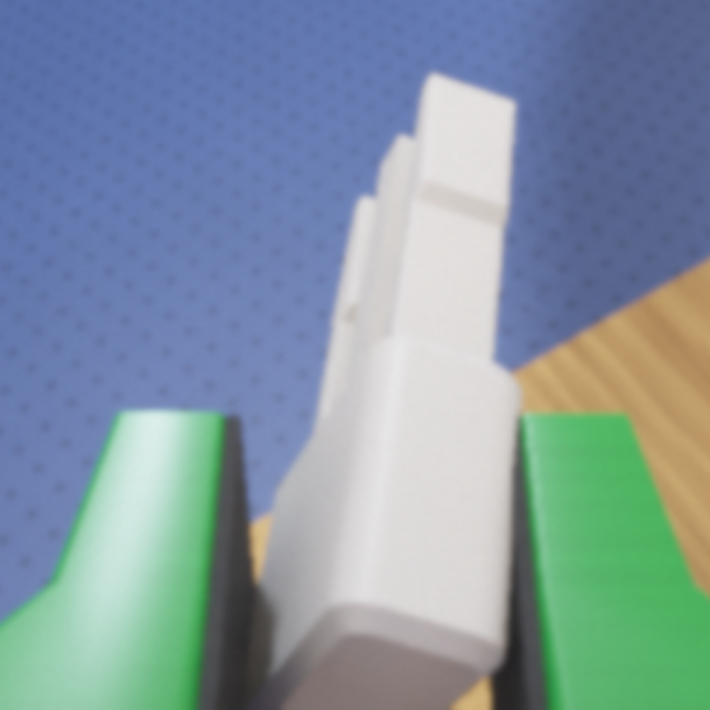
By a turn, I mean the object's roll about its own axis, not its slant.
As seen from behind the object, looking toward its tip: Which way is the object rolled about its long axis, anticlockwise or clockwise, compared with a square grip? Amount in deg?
Clockwise, 19°

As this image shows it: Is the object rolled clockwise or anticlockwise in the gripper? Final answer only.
Clockwise

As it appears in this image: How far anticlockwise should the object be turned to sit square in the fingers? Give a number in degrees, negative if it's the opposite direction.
19

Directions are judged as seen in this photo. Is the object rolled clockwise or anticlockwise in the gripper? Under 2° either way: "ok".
Clockwise
